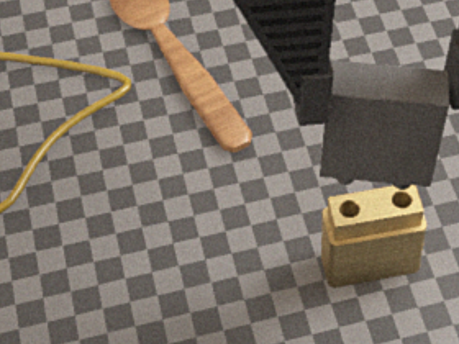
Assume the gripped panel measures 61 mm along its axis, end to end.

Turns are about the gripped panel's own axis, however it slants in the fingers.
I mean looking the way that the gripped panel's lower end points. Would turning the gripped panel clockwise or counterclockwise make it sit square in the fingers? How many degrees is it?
Counterclockwise, 14°

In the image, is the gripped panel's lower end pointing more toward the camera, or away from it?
Away

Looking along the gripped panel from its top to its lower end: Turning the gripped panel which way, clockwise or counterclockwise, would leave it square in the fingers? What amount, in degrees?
Counterclockwise, 14°

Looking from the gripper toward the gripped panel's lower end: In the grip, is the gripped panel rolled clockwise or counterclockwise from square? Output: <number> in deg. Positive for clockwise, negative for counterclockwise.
14
